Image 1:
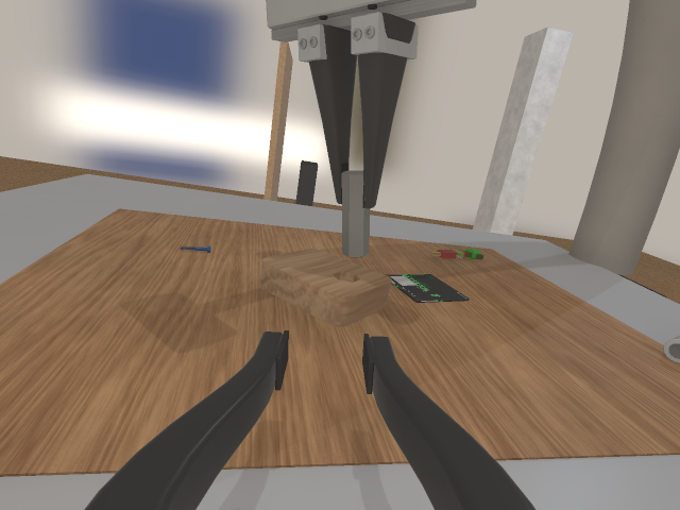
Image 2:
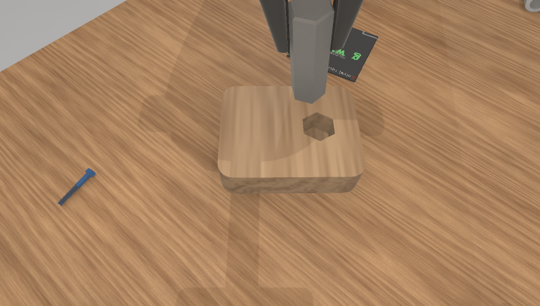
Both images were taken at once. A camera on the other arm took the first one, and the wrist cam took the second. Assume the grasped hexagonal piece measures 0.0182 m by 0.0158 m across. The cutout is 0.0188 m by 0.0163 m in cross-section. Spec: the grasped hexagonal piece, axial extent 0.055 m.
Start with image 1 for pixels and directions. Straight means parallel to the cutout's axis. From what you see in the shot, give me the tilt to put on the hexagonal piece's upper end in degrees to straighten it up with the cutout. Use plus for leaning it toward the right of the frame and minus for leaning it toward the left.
9°
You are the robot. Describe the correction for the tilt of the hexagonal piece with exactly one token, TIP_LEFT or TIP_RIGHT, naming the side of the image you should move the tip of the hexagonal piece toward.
TIP_LEFT
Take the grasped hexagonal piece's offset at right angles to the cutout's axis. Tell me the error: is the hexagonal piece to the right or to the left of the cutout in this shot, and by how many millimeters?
To the right, 3 millimeters
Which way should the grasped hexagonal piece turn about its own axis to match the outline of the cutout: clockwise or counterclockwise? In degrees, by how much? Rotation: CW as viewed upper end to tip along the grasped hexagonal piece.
8° clockwise
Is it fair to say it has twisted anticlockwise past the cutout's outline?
Yes
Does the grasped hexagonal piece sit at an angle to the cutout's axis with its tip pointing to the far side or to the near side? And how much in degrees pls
2° to the far side
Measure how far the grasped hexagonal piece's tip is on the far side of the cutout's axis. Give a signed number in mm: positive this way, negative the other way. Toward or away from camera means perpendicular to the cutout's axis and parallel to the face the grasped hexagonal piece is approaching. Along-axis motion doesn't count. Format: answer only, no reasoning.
16
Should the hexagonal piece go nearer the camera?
Yes
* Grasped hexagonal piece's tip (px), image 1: [355, 254]
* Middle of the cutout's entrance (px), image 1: [346, 276]
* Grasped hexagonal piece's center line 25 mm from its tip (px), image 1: [355, 218]
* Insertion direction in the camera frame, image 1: [-0.16, 0.94, 0.29]
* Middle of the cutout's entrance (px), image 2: [318, 126]
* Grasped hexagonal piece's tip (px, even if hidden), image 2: [308, 90]
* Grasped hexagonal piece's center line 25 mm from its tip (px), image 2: [309, 58]
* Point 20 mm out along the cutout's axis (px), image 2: [324, 101]
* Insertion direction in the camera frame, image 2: [-0.02, 0.51, 0.86]
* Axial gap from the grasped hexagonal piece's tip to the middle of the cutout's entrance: 11 mm
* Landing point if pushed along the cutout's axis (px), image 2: [305, 104]
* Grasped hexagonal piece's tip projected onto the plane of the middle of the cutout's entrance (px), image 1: [352, 269]
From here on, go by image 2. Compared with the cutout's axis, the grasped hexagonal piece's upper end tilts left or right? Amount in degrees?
4° left
